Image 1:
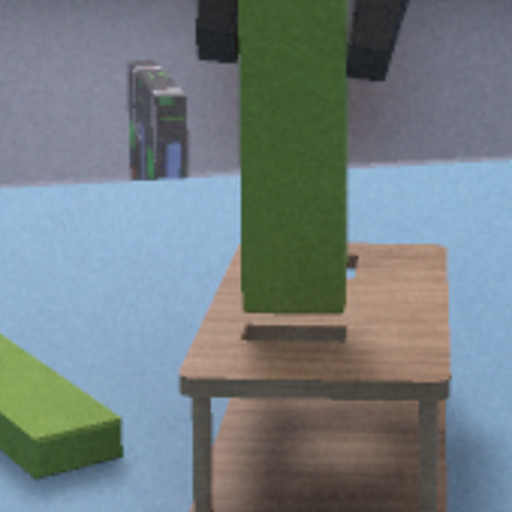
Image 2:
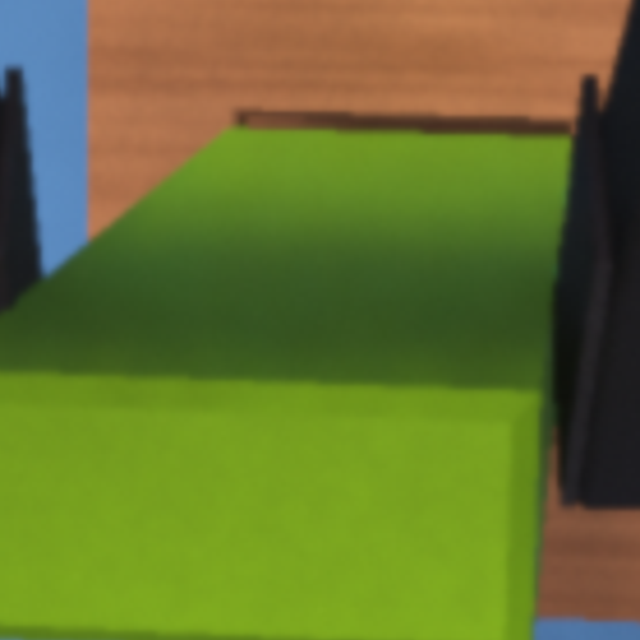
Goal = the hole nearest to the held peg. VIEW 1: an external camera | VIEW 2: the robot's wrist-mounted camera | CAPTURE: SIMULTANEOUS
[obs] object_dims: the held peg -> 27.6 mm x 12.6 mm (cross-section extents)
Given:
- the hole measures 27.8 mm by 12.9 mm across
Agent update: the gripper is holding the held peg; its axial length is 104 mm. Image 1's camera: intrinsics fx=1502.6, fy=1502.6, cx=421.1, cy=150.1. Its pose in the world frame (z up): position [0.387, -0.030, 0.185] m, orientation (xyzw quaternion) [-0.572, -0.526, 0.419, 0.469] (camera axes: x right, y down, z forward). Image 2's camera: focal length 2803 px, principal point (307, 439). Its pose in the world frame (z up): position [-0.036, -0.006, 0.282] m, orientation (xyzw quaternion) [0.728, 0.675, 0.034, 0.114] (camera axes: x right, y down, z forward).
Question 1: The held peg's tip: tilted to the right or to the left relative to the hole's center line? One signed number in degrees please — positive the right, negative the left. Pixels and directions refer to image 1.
0
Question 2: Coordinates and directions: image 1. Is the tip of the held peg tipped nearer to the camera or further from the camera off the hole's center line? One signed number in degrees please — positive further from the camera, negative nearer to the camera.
0
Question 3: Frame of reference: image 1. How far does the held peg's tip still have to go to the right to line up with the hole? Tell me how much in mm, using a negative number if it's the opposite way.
-0.1
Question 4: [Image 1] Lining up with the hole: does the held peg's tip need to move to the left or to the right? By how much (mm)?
Left, 0.1 mm
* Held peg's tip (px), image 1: (295, 308)
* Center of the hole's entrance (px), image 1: (295, 333)
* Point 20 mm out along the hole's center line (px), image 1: (294, 263)
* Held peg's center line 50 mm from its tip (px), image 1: (294, 129)
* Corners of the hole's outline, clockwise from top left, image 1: (247, 325), (347, 326), (344, 341), (241, 340)
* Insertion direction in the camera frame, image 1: [-0.01, 0.98, 0.21]
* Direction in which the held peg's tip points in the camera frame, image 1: [-0.01, 0.98, 0.21]
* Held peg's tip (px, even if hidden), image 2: (397, 209)
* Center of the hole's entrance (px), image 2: (403, 198)
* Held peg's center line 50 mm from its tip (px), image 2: (340, 316)
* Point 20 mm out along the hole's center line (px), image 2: (384, 232)
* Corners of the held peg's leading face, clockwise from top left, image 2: (244, 141), (556, 150), (551, 277), (242, 267)
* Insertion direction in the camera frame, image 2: [0.10, -0.21, 0.97]
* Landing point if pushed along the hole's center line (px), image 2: (404, 198)
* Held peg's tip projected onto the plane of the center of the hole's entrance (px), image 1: (295, 333)
